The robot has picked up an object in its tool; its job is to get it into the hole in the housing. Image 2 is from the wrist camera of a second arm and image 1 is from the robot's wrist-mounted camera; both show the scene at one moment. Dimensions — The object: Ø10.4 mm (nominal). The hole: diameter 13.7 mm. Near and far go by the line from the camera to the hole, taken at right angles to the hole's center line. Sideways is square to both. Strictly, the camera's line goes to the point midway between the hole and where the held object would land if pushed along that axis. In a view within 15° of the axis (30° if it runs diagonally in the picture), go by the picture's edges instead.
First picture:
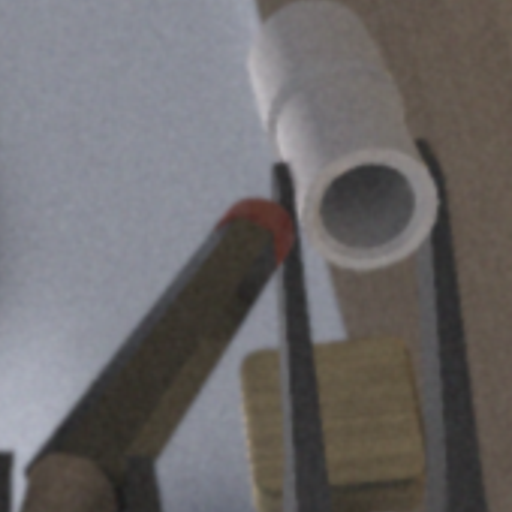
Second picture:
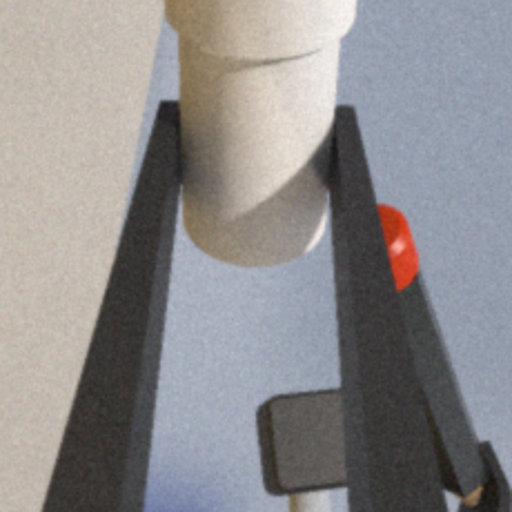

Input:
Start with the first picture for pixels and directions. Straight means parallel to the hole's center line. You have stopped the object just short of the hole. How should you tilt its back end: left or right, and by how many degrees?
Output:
Right, 16.3°

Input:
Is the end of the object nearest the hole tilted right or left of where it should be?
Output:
right

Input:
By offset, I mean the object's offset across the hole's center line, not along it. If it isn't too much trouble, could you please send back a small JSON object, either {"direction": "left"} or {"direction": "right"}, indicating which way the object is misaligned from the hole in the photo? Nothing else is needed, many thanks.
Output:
{"direction": "left"}

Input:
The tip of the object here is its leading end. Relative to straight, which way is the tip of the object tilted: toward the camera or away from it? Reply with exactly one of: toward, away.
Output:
away

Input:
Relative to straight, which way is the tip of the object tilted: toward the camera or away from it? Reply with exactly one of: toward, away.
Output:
away

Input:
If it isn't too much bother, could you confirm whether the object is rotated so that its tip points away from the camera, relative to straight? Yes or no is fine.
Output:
Yes
